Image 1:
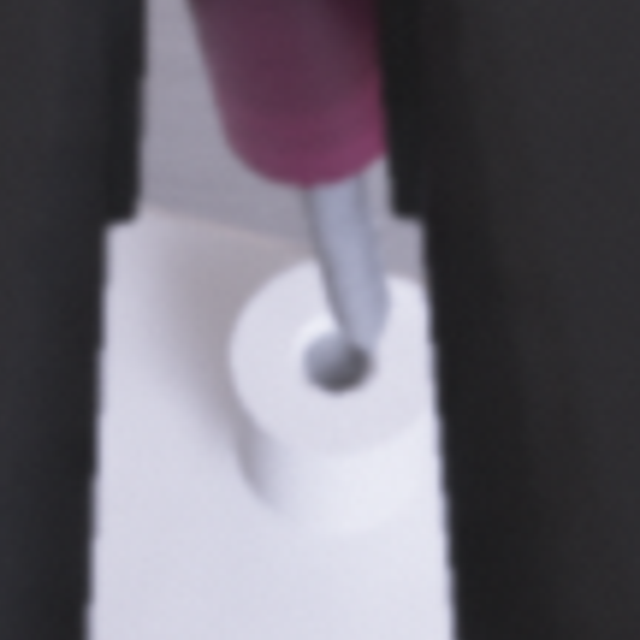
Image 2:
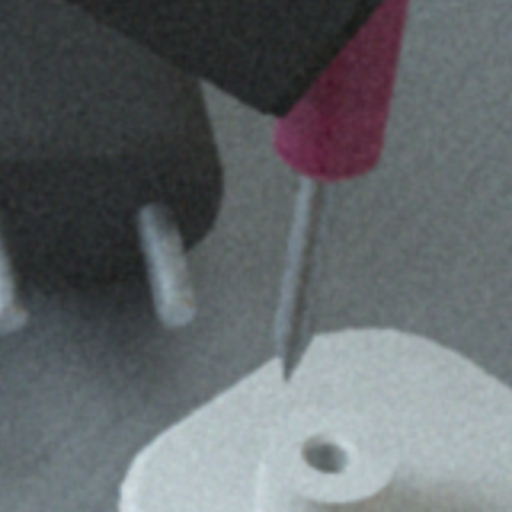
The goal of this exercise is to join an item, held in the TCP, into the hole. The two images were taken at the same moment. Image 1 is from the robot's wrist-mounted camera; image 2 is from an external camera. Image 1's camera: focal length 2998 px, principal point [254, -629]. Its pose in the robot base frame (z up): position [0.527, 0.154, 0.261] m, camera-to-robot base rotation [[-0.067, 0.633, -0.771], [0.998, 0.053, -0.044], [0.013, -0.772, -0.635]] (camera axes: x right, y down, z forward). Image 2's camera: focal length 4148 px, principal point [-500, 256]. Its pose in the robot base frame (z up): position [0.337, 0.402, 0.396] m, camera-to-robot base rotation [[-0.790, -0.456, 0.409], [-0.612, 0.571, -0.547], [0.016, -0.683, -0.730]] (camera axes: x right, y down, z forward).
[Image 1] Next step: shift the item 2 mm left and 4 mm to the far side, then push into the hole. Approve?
Not yet. Tilt the item's back end 7° right, pivoting on its tip. Then make that move, and push it straight in.
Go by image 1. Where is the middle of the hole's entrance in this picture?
[336, 355]
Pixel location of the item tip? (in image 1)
[371, 351]
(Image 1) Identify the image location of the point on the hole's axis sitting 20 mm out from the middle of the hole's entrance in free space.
[339, 176]
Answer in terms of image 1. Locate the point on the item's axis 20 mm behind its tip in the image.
[328, 167]
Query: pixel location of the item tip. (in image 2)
[286, 380]
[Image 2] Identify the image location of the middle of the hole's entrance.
[329, 453]
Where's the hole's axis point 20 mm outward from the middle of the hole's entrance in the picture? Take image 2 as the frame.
[351, 298]
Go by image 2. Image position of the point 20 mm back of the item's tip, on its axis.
[316, 204]
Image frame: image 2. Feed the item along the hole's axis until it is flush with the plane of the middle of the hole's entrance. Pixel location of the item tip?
[277, 447]
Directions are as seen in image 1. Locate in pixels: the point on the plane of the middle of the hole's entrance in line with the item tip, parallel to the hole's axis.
[369, 426]
